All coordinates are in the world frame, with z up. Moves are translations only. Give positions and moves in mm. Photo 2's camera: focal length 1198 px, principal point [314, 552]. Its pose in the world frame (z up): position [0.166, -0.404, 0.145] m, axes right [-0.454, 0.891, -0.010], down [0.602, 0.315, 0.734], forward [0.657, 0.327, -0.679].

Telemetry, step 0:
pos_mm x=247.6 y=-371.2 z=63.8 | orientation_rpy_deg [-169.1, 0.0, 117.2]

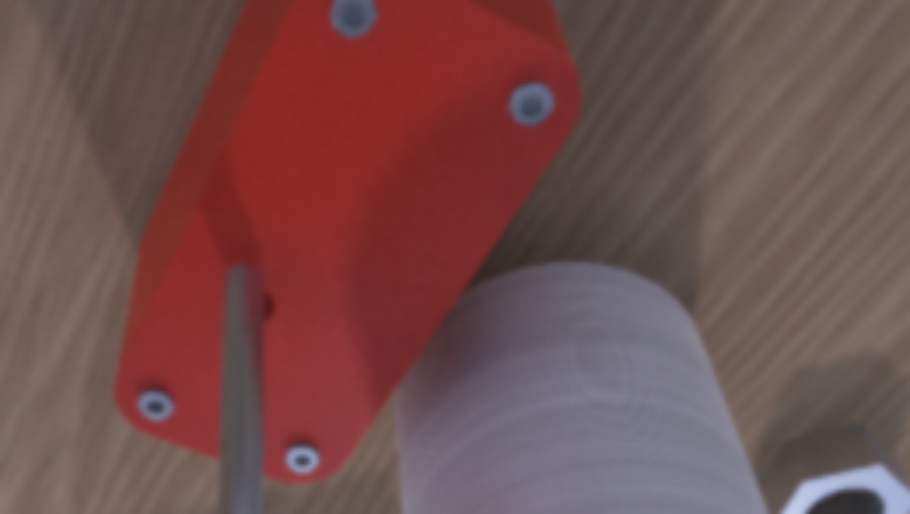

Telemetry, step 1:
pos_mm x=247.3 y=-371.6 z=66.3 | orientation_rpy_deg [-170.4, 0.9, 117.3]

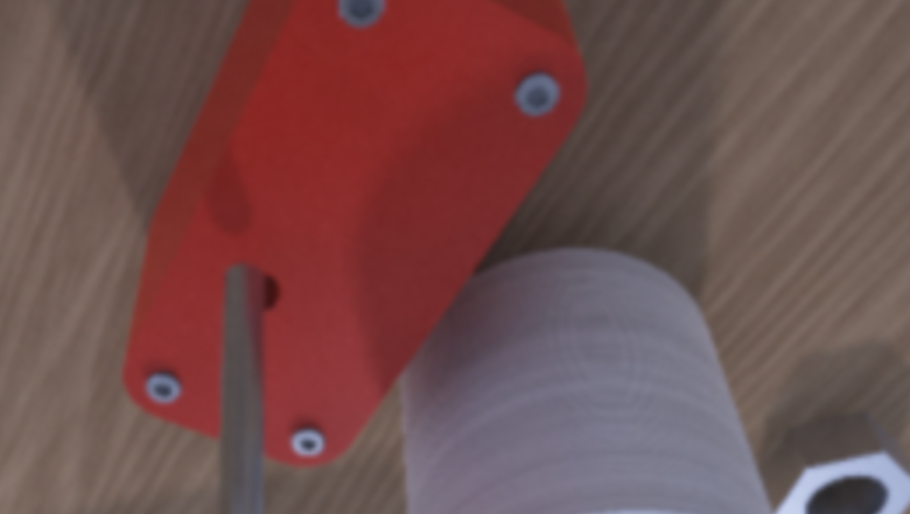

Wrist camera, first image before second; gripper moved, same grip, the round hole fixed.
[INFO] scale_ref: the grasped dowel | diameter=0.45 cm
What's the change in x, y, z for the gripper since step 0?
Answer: x=-0.3 y=-0.4 z=2.5
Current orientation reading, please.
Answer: [-170.4, 0.9, 117.3]
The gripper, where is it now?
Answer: x=247.3 y=-371.6 z=66.3
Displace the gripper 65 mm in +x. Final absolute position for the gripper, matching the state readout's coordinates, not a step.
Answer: x=312.3 y=-371.6 z=66.3
